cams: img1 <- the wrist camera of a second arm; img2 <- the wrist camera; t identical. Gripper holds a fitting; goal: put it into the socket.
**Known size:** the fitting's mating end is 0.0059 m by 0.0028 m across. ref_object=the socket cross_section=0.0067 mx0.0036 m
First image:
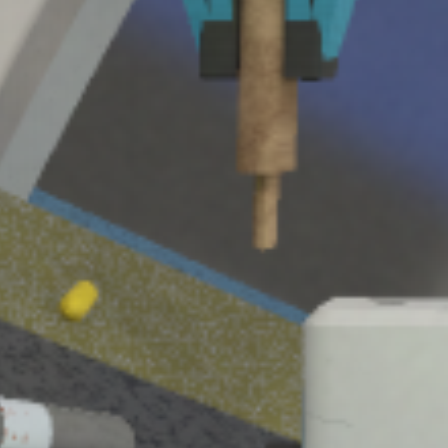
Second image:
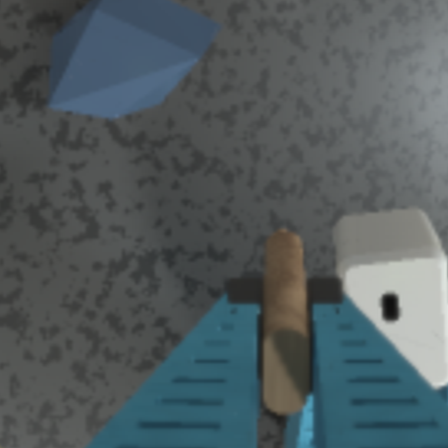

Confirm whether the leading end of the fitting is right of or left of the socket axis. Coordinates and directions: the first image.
left
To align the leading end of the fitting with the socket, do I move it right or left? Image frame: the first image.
right
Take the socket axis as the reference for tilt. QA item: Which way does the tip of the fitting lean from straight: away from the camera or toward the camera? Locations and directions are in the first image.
The tip leans 9° away from the camera.
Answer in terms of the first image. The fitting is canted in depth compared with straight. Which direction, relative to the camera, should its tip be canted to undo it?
Toward the camera
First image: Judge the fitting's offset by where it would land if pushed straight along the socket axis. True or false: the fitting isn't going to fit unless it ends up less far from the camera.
True
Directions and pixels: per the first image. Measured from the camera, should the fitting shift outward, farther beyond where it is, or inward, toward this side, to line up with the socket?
Inward
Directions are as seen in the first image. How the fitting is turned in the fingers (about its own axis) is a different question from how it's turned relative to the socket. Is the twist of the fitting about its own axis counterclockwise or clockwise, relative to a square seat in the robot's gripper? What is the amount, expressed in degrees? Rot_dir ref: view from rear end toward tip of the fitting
Can't tell exactly from this view: somewhere between 4 deg clockwise and 24 deg counterclockwise. I'd look again from closer, or from another side.
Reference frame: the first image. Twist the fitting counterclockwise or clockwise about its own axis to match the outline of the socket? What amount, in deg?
Unclear from this view: probably between 1 deg clockwise and 27 deg counterclockwise. A closer look or another angle would help.
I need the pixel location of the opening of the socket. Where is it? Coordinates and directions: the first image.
(391, 301)
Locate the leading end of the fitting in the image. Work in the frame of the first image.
(264, 246)
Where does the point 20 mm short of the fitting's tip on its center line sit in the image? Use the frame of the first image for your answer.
(268, 112)
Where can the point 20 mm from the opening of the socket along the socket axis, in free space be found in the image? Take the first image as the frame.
(392, 148)
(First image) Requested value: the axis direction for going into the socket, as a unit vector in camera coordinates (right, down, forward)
[-0.01, 1.00, 0.07]
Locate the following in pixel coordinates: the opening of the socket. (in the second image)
(390, 307)
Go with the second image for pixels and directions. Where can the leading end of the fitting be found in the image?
(282, 241)
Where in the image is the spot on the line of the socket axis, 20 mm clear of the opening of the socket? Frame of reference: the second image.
(398, 347)
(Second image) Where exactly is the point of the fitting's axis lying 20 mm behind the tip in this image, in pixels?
(284, 291)
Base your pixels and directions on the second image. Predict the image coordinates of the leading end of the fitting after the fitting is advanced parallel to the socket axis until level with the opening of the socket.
(284, 230)
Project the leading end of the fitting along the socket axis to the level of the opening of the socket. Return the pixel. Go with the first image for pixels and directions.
(264, 294)
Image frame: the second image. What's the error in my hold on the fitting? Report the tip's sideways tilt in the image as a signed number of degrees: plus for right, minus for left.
-3°
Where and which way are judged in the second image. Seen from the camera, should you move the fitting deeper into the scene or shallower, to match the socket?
Deeper
